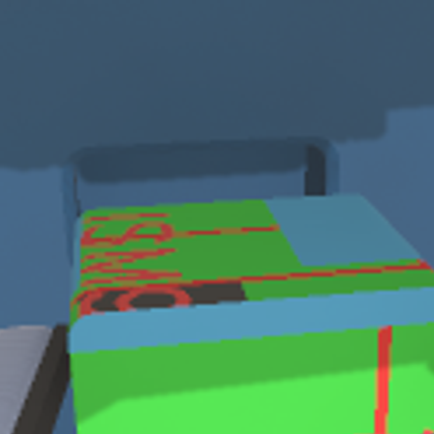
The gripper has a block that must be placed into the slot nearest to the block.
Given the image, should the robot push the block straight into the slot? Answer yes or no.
Yes. It's lined up and straight, so push it straight in.
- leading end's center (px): (228, 263)
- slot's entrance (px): (205, 208)
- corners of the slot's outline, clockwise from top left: (72, 159), (329, 147), (326, 253), (81, 270)
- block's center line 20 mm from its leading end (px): (250, 322)
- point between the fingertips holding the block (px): (261, 341)
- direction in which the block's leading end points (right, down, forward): [-0.18, -0.36, 0.92]
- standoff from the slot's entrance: 25.1 mm
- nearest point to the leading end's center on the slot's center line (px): (228, 263)
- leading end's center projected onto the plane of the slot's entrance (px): (205, 208)
